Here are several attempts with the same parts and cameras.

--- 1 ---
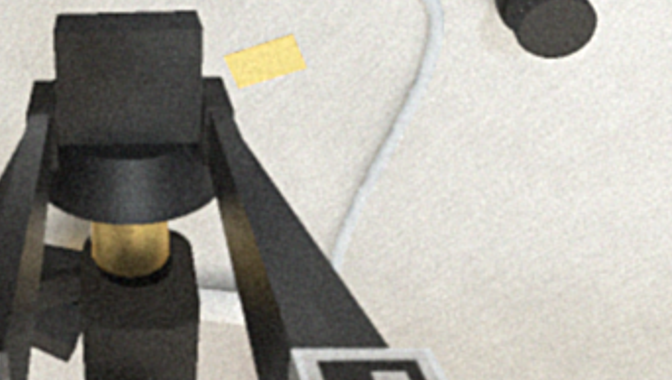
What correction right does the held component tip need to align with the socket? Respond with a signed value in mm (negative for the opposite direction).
1.4
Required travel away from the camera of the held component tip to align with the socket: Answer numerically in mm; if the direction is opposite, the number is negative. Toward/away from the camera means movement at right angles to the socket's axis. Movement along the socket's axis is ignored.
-1.6
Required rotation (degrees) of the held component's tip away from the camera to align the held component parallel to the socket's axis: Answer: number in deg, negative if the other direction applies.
5
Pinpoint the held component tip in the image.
(130, 254)
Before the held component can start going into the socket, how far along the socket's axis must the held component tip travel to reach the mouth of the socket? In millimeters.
1.1 mm

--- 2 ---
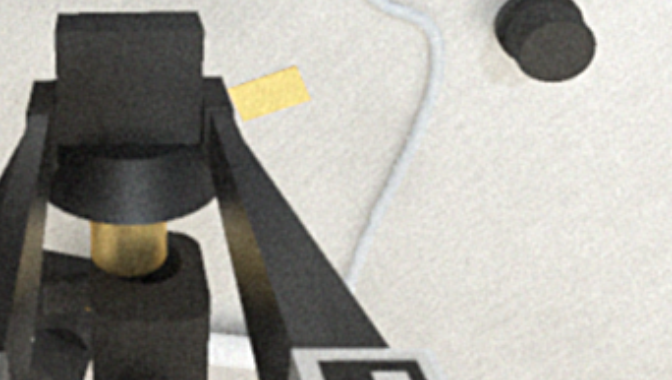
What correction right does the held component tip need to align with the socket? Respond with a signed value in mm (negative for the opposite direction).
4.3
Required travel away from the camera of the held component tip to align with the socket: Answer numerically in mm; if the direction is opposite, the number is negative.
-2.5
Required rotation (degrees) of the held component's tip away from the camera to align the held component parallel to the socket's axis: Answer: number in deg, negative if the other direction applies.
0
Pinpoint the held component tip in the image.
(128, 253)
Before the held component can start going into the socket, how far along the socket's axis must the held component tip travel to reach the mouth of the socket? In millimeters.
0.3 mm

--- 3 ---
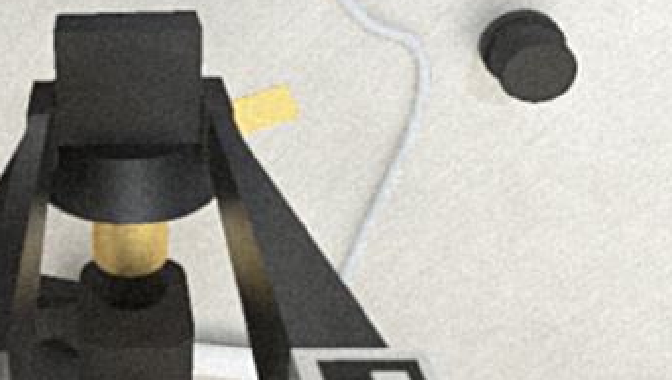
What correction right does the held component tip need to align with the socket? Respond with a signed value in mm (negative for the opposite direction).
0.0
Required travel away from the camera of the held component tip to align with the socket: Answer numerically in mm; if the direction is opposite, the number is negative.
0.0
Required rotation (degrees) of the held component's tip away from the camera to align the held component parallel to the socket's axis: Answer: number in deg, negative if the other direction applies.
0
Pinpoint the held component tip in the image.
(130, 254)
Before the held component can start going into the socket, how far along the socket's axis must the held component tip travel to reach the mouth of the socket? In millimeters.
10.7 mm

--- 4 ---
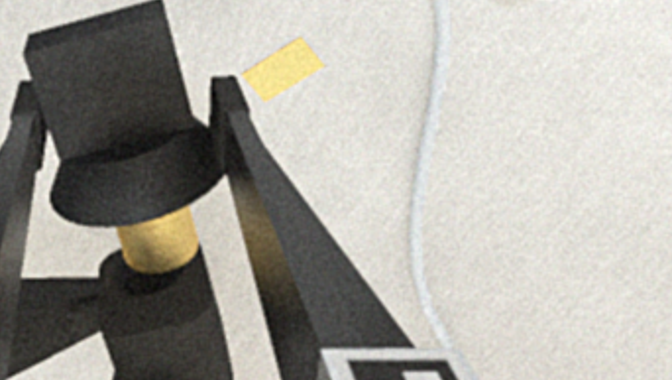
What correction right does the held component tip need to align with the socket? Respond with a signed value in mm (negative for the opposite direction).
-5.5
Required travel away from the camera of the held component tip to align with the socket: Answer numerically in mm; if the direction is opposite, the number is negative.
3.0
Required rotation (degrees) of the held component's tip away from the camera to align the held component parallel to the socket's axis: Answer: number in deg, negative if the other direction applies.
0
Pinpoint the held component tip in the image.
(162, 249)
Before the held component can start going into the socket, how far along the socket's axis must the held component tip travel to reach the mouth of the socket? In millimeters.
7.3 mm

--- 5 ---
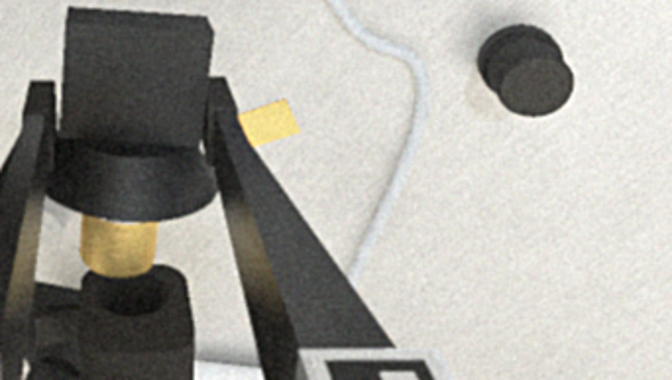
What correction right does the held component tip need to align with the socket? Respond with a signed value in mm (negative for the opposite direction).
4.0
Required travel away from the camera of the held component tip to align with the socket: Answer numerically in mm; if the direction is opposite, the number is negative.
1.9
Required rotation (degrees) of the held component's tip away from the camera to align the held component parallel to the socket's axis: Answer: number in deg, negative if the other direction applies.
0
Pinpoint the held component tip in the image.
(116, 256)
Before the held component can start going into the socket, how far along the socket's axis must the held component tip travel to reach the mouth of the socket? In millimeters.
13.3 mm
